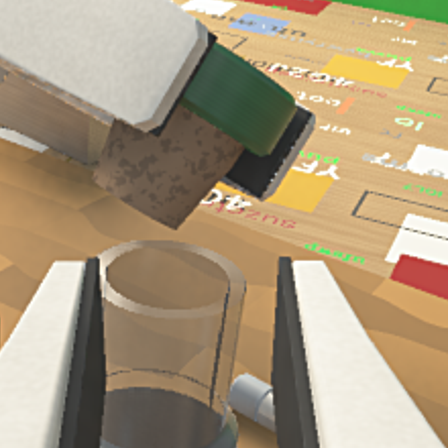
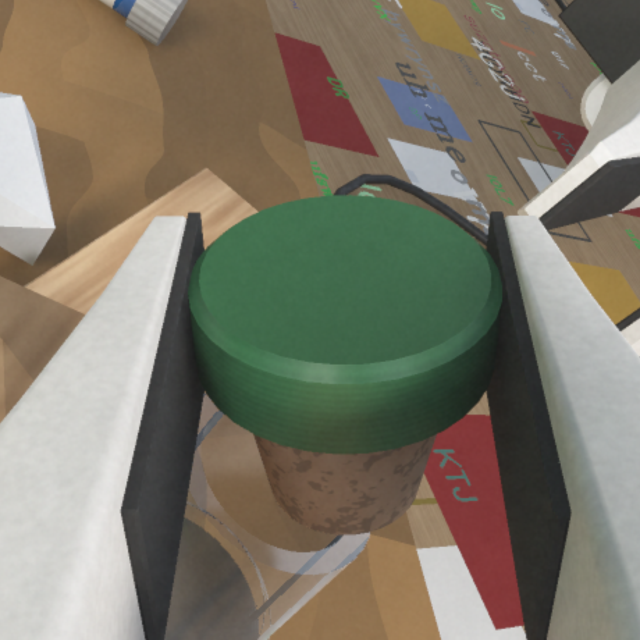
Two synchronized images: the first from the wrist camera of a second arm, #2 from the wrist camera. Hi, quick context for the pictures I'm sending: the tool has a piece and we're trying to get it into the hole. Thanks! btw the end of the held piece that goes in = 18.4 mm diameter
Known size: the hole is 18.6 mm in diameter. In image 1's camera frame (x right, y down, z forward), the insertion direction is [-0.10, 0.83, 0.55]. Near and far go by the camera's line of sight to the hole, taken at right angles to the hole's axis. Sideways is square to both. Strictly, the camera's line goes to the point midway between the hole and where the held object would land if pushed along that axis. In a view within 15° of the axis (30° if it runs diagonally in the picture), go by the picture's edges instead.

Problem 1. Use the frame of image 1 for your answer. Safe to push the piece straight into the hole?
Not yet. Tilt the piece's top 25° left and 21° to the near side, pivoting on its lower end. Shift the piece 5.9 mm right and 3.1 mm to the near side. Then push it straight in.
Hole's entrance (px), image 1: (167, 276)
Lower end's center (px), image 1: (134, 204)
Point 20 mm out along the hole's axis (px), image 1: (181, 149)
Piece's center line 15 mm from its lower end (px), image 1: (188, 113)
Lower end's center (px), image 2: (344, 477)
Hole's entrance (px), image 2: (280, 472)
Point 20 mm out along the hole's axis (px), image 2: (385, 358)
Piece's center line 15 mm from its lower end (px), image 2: (344, 357)
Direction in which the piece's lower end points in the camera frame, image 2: [0.01, 0.80, 0.60]
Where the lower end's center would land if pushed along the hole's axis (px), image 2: (293, 528)
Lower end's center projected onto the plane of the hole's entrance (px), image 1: (129, 262)
